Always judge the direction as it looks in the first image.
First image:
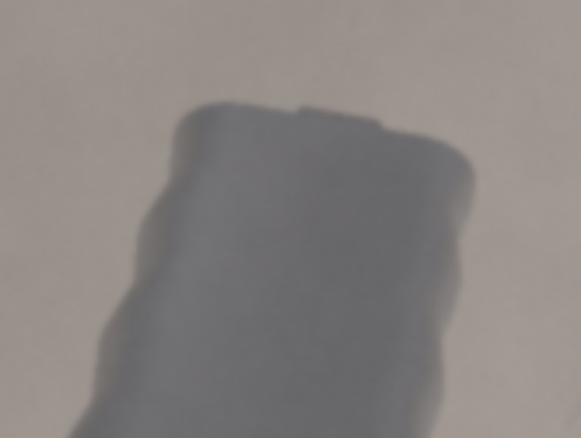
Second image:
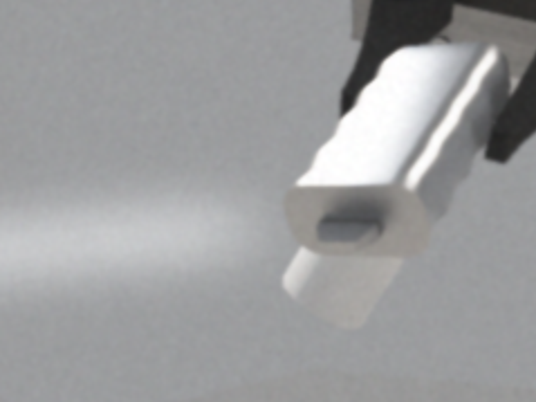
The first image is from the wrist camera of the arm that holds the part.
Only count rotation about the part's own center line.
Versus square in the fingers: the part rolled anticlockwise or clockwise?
Clockwise
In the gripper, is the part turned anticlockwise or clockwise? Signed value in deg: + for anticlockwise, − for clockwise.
-17.4
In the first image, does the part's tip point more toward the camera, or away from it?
Away
